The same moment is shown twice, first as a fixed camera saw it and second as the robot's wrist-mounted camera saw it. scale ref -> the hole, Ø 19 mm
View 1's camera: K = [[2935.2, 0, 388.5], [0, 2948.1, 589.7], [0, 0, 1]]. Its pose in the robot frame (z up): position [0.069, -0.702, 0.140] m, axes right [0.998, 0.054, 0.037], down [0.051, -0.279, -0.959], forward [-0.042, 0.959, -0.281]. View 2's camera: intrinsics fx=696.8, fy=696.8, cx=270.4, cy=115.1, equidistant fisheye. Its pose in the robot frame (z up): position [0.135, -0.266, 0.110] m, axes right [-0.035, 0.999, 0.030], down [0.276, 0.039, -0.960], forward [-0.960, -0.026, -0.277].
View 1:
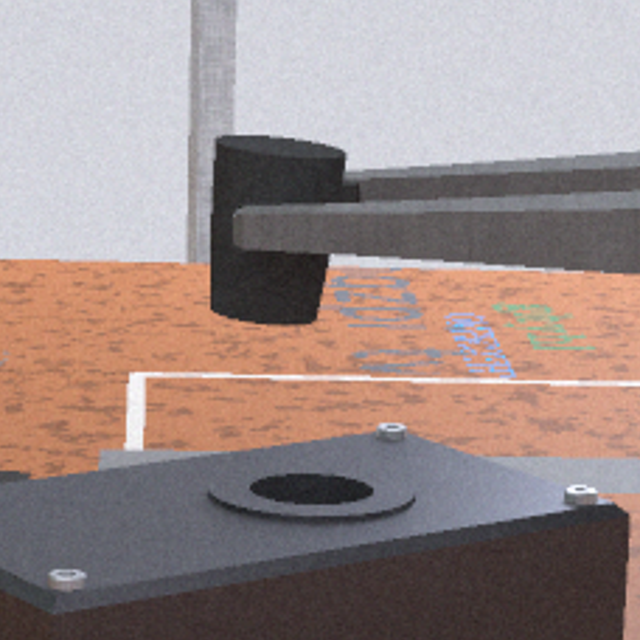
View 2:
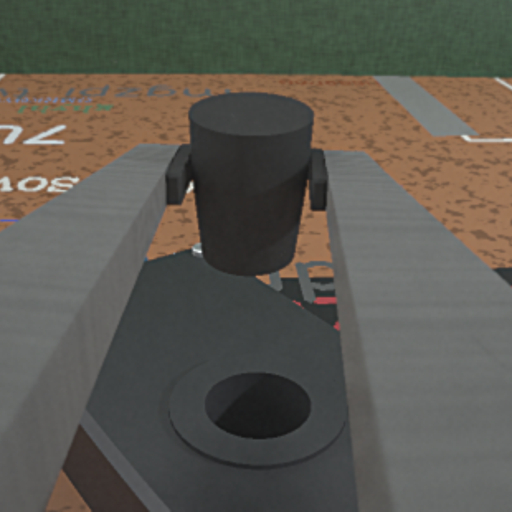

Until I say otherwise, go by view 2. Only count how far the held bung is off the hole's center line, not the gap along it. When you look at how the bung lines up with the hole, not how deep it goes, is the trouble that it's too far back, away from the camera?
Yes
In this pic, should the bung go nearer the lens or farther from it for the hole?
Nearer
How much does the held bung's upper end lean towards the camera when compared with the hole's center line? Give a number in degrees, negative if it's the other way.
4
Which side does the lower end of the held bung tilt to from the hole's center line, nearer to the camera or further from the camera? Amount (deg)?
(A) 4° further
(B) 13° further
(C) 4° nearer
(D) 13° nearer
A
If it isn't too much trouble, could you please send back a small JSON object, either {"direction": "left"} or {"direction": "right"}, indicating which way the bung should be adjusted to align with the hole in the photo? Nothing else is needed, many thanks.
{"direction": "right"}
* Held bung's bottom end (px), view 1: (263, 314)
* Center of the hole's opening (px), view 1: (311, 489)
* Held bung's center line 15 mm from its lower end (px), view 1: (274, 214)
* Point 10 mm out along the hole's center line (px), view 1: (313, 424)
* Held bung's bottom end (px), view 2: (248, 250)
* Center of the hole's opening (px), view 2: (257, 403)
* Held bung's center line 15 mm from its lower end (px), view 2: (250, 170)
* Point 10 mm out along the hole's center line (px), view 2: (259, 359)
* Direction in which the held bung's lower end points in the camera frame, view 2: [-0.03, 0.94, 0.35]
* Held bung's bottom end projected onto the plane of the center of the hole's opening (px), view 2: (246, 377)
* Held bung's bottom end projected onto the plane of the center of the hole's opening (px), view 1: (259, 490)
